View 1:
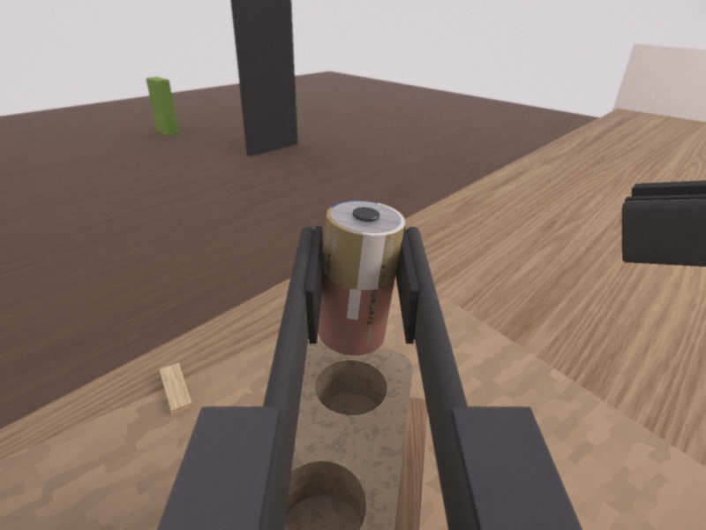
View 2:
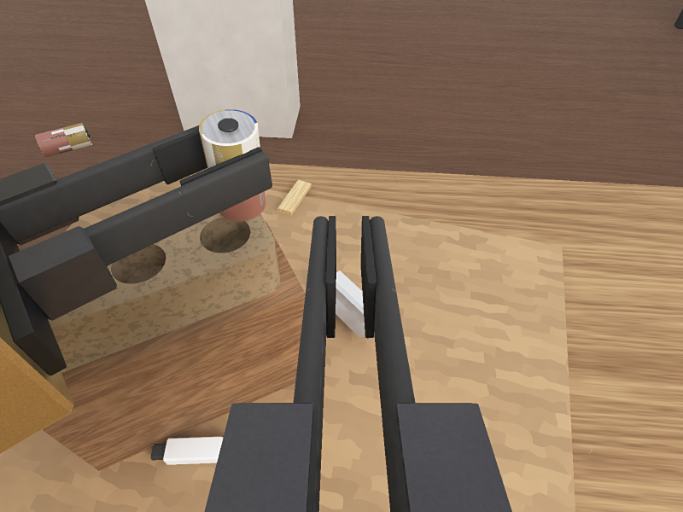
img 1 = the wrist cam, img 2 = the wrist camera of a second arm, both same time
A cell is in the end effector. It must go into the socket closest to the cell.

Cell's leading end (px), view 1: (351, 332)
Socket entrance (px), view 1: (351, 385)
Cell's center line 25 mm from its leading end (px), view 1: (358, 279)
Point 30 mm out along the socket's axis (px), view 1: (353, 324)
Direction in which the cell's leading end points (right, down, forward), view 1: [-0.10, 0.85, 0.52]
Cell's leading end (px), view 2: (241, 203)
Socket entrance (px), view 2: (225, 234)
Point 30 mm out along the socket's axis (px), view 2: (214, 193)
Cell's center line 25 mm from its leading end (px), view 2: (235, 168)
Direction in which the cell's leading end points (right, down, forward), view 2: [-0.06, 0.60, 0.79]
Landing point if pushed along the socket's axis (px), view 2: (245, 223)
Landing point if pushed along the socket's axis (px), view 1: (350, 361)

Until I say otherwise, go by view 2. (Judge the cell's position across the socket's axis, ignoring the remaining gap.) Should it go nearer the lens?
Yes

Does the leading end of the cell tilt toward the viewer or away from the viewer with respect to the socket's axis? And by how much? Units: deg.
4° away

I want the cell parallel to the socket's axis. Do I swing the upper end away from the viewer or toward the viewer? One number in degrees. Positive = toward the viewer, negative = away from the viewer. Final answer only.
-4

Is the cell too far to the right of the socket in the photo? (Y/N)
Y

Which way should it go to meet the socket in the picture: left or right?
Left
